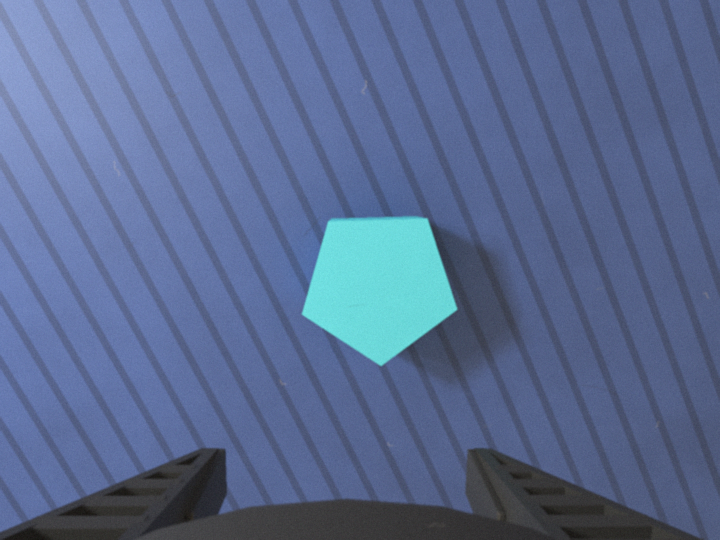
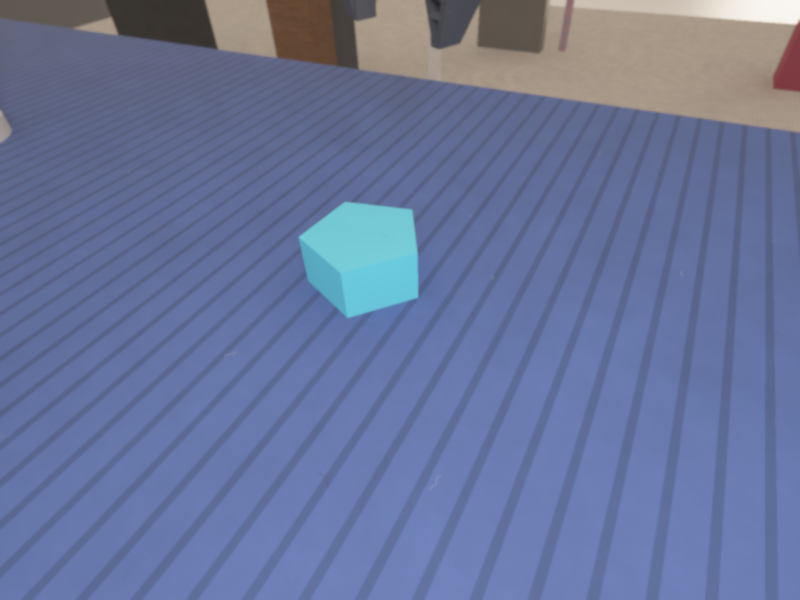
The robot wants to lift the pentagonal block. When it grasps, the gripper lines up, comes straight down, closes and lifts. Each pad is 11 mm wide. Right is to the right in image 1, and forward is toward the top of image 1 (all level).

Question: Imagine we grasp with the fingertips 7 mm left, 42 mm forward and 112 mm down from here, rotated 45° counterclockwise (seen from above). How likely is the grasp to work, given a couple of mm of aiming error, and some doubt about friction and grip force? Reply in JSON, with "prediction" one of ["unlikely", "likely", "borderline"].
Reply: {"prediction": "unlikely"}
